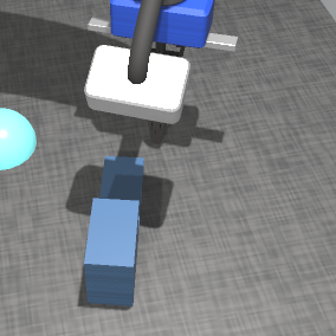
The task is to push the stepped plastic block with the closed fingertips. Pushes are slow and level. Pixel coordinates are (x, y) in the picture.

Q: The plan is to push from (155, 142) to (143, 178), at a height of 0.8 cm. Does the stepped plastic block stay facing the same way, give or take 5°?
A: Yes.
